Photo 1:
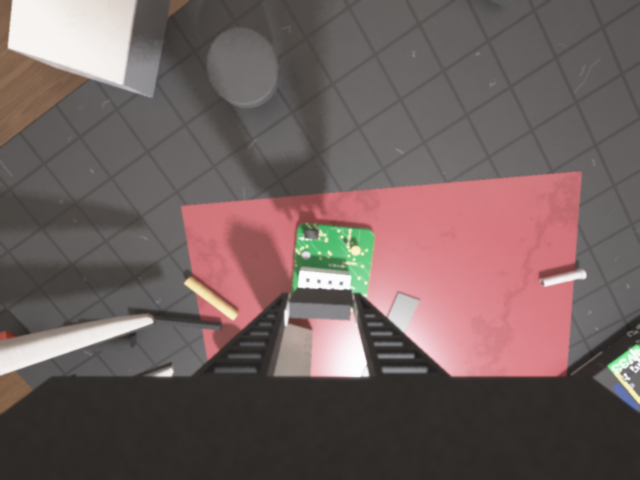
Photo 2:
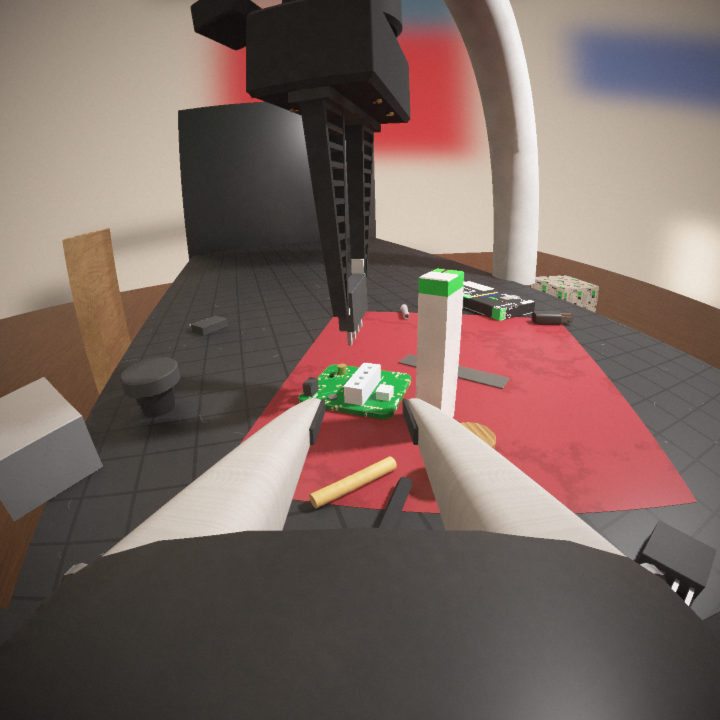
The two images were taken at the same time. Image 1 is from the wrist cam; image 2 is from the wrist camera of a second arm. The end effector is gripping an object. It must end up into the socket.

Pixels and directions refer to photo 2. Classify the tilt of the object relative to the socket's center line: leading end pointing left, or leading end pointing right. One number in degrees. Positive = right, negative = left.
1
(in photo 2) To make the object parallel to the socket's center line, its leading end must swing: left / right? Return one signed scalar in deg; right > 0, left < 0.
-1
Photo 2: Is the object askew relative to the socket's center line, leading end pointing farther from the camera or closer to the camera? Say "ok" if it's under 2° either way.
farther
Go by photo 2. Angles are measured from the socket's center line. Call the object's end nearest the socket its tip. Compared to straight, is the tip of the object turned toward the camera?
No
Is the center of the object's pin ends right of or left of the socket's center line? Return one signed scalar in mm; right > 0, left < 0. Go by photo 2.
-4
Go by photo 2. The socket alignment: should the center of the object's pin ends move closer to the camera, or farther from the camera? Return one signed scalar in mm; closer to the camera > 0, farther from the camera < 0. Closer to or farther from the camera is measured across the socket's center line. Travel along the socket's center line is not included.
2
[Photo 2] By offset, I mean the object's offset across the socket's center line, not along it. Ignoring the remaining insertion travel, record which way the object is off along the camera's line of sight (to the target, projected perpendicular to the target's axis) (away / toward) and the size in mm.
Away, 2 mm
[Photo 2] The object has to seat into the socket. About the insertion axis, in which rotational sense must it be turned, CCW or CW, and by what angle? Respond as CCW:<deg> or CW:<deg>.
CW:6
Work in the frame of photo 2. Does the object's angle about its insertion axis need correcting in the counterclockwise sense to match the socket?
No.
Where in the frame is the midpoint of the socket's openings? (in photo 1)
(324,281)
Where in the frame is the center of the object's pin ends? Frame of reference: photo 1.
(326,288)
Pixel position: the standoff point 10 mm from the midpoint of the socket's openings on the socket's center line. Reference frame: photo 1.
(324,286)
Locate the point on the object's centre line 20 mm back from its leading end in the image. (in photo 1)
(322,300)
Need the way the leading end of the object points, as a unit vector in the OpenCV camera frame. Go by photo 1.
[0.12, -0.21, 0.97]
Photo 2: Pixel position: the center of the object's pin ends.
(355,335)
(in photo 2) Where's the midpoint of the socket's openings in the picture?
(362,375)
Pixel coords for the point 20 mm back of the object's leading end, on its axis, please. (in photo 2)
(353,305)
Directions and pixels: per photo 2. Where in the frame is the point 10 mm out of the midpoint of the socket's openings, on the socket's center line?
(362,360)
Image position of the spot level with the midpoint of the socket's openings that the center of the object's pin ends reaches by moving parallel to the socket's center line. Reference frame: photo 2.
(356,373)
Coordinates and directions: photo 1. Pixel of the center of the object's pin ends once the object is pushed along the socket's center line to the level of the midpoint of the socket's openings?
(325,276)
